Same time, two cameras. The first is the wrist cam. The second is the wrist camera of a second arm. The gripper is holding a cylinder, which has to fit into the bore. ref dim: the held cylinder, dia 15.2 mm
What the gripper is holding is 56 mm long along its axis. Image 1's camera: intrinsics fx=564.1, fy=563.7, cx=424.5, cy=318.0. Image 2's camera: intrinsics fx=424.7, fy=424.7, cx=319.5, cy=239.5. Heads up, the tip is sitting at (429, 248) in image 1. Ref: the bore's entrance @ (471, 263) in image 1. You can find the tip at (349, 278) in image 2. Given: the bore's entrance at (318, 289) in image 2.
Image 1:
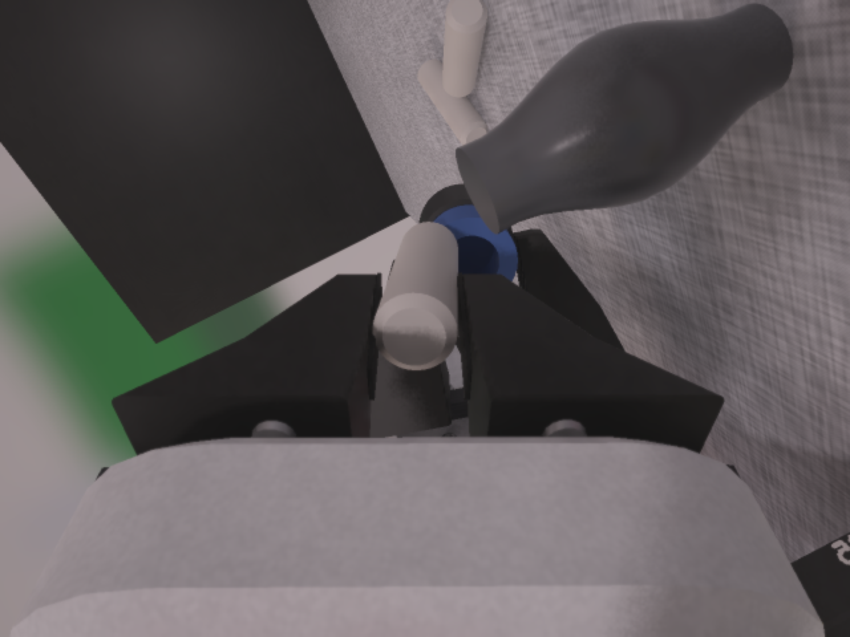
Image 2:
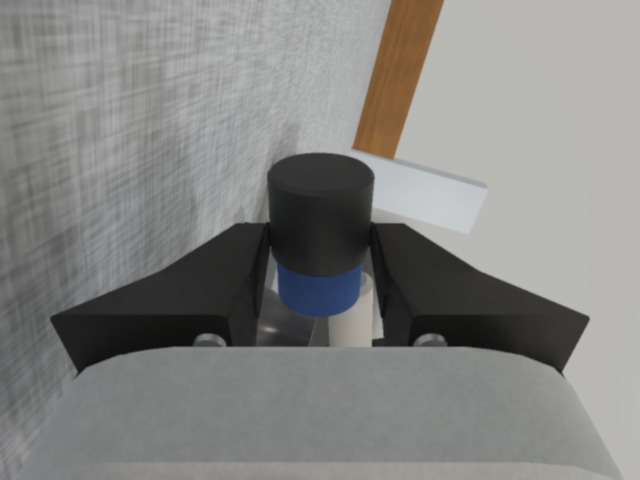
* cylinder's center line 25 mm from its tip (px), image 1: (424, 279)
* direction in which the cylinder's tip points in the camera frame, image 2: [-0.05, -0.84, -0.54]
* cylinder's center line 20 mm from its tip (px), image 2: (350, 323)
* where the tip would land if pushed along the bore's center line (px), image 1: (429, 247)
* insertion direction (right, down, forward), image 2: [0.01, -0.85, -0.52]
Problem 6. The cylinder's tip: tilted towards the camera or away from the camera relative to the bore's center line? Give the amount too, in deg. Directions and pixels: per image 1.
1 deg away
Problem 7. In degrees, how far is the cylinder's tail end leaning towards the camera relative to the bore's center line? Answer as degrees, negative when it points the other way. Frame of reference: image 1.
1
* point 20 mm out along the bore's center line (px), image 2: (318, 337)
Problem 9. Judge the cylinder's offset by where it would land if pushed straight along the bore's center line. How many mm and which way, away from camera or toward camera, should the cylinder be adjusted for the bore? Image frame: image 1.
6.4 mm away from the camera.
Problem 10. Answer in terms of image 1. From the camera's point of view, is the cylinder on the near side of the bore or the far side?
The near side.
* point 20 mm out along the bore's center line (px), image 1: (478, 289)
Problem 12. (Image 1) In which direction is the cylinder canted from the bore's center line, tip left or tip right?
right
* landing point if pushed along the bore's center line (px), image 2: (349, 277)
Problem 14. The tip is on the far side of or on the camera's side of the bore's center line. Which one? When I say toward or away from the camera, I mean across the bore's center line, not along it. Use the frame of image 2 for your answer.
far side
